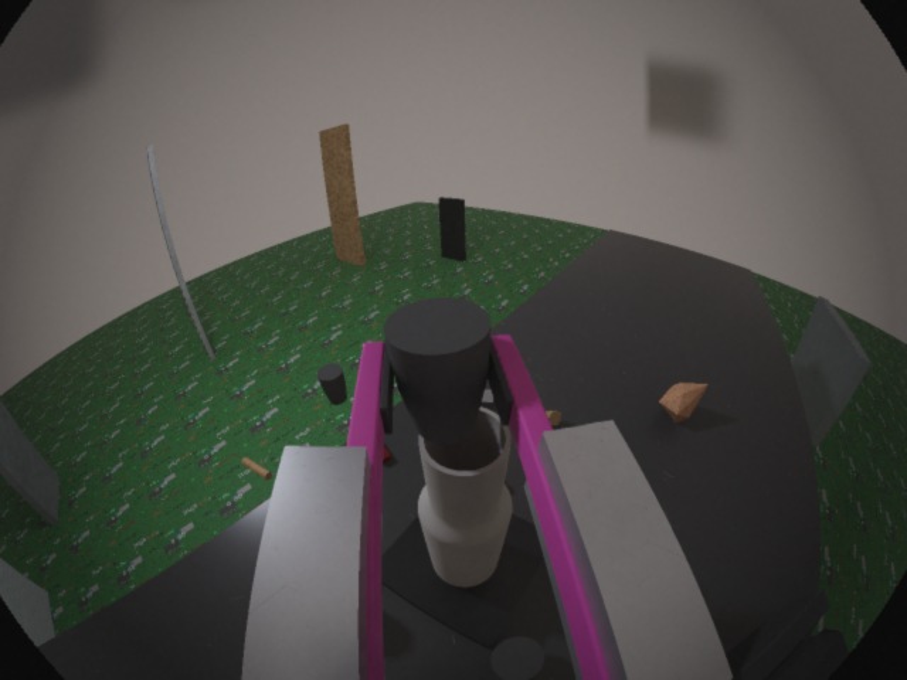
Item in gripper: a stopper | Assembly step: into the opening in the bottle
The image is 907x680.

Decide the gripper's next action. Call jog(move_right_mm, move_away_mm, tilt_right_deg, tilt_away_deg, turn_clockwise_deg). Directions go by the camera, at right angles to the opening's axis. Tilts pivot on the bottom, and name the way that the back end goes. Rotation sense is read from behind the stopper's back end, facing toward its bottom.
jog(6.4, -4.6, 1, 0, 0)
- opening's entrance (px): (464, 437)
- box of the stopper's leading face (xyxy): [415, 400, 475, 444]
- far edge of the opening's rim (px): (462, 408)
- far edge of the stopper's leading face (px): (445, 400)
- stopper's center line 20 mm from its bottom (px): (441, 379)
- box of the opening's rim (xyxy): [423, 408, 505, 471]
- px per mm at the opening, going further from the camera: 2.2
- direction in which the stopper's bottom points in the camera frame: [0.06, 0.86, 0.51]
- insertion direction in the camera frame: [0.05, 0.86, 0.51]
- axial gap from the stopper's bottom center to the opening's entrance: 3.8 mm
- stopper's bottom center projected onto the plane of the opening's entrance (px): (446, 428)
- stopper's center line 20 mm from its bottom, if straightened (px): (442, 378)
